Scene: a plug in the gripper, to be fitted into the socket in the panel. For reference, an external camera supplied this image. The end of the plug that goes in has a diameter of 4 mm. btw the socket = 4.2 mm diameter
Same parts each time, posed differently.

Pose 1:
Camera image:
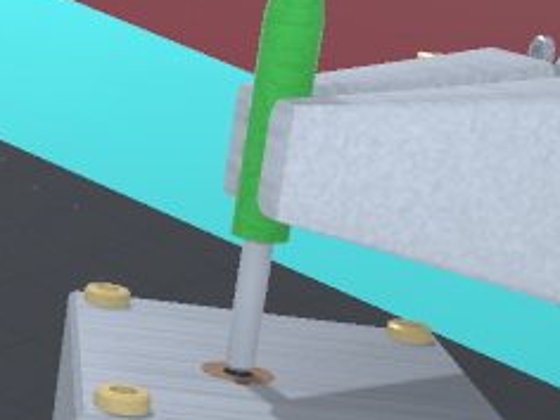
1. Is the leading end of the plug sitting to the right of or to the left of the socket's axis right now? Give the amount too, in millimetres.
0.0 mm
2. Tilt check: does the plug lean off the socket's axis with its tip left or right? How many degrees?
0.0°
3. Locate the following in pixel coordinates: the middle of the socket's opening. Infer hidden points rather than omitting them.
(238, 372)
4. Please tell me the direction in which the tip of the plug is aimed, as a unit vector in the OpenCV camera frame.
[-0.13, 0.95, 0.28]

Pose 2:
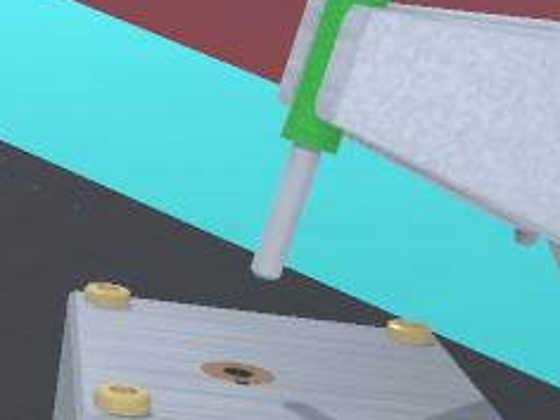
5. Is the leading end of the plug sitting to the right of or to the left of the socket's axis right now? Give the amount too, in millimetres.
right, 1.4 mm
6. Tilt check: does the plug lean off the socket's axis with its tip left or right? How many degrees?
left, 9.6°
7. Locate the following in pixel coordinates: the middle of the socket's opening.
(238, 372)
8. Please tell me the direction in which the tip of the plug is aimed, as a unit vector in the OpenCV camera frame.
[-0.30, 0.93, 0.22]

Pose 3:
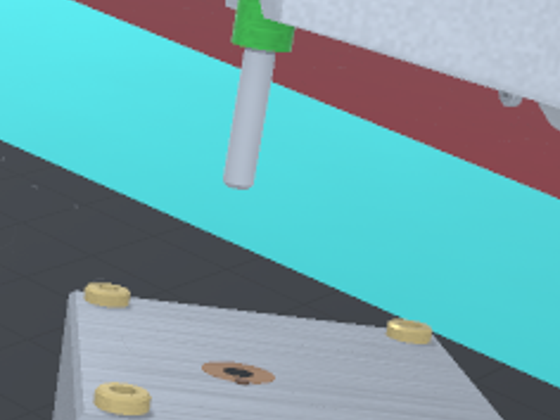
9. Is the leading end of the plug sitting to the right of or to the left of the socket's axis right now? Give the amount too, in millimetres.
left, 3.8 mm
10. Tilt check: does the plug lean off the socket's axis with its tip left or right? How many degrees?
left, 0.9°
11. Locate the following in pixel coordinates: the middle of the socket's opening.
(238, 372)
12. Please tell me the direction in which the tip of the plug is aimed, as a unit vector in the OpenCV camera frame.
[-0.14, 0.95, 0.29]

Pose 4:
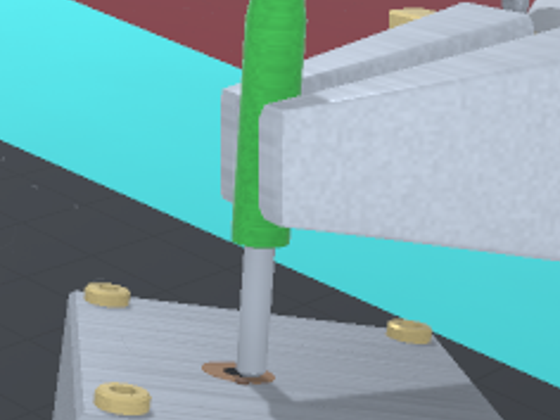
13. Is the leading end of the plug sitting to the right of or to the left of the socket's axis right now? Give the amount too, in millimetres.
right, 1.7 mm
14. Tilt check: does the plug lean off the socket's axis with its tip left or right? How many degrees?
right, 4.8°
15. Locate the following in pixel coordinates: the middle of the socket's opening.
(238, 372)
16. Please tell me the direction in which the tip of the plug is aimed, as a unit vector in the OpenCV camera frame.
[-0.04, 0.95, 0.31]

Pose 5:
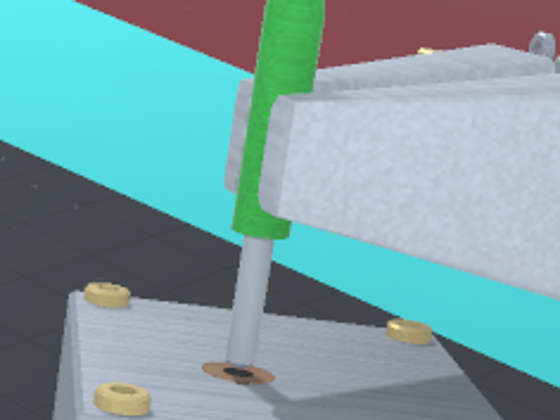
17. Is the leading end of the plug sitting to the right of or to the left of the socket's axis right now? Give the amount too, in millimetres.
0.0 mm
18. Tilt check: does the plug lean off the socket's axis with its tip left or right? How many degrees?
0.0°
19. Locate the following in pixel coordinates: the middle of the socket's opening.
(238, 372)
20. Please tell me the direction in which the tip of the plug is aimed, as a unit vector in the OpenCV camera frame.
[-0.13, 0.95, 0.28]

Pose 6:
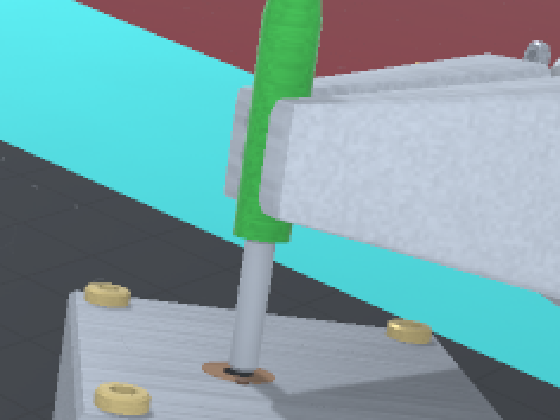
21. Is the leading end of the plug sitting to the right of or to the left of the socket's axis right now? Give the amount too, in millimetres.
right, 0.5 mm
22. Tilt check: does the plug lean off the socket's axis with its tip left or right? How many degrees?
right, 0.9°
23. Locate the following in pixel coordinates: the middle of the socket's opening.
(238, 372)
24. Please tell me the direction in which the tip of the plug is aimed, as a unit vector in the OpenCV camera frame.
[-0.12, 0.96, 0.25]

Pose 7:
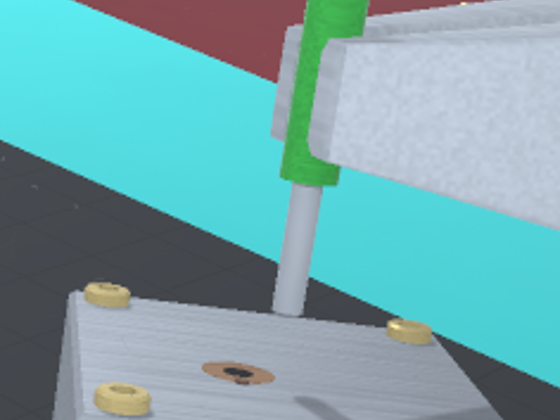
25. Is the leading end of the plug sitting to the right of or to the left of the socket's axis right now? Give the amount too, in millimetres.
right, 5.1 mm
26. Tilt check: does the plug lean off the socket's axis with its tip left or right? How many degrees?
0.0°
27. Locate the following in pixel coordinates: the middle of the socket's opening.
(238, 372)
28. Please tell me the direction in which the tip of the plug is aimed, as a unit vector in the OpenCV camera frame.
[-0.13, 0.95, 0.28]

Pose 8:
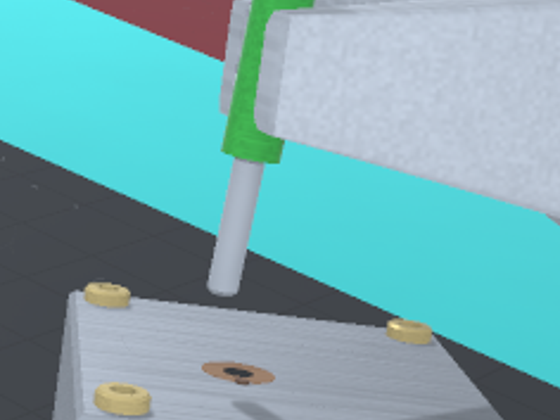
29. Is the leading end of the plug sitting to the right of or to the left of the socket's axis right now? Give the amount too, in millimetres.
left, 3.7 mm
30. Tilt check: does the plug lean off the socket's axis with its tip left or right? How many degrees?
left, 3.2°
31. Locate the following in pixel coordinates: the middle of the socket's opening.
(238, 372)
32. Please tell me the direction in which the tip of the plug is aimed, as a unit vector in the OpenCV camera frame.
[-0.18, 0.95, 0.27]
